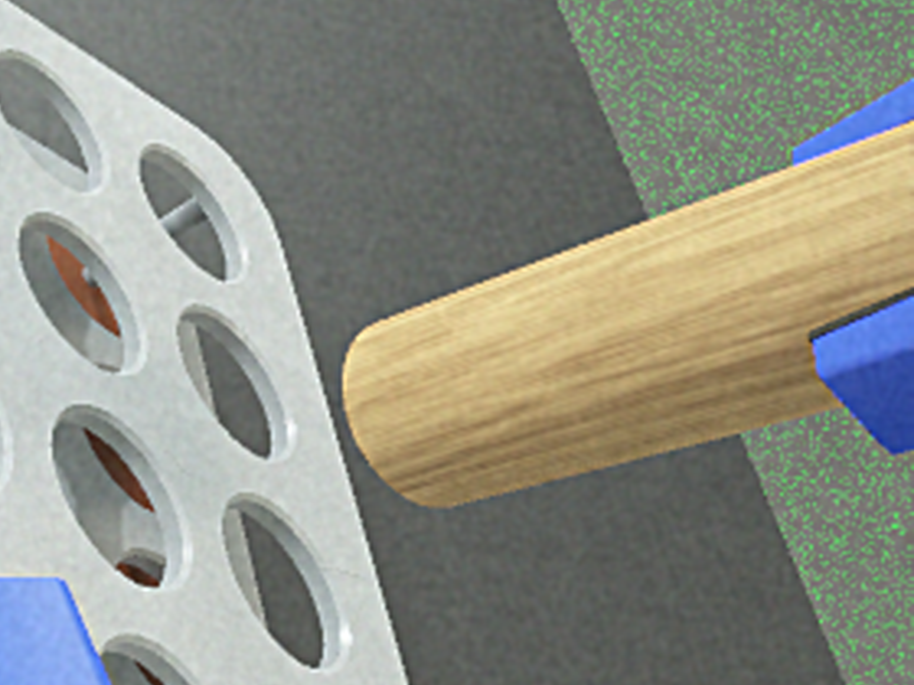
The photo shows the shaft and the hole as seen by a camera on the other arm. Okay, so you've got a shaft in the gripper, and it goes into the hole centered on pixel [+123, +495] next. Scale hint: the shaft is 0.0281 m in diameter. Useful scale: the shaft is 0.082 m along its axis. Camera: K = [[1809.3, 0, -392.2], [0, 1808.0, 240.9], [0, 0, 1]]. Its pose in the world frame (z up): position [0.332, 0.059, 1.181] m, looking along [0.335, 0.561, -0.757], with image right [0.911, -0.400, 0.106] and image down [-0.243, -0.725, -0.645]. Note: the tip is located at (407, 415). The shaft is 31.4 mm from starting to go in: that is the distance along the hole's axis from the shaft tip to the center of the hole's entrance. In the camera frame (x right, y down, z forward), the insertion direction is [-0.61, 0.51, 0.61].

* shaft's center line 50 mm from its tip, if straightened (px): (746, 242)
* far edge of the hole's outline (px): (164, 475)
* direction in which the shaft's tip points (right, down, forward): [-0.42, 0.33, 0.85]
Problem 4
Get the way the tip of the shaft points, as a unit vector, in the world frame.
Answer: [-0.18, 0.40, -0.90]
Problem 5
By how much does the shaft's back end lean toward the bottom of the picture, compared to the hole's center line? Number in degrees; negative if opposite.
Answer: 7
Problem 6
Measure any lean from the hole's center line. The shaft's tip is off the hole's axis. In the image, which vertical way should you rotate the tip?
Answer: Down
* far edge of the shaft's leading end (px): (457, 392)
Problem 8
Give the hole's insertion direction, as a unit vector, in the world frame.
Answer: [-0.47, 0.22, -0.85]
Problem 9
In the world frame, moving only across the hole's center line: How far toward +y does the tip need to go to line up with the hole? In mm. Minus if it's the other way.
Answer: 1.4
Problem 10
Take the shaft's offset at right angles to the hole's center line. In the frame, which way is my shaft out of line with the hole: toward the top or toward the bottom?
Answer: bottom
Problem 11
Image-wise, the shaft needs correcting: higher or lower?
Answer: Higher
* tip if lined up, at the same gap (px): (303, 398)
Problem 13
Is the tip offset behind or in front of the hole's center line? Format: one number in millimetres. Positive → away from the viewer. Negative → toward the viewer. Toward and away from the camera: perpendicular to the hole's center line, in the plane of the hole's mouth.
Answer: 28.3
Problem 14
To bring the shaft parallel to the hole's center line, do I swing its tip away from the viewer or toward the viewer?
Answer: toward
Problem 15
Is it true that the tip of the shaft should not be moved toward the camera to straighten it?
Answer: No
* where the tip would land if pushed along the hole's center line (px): (232, 505)
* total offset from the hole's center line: 29.6 mm
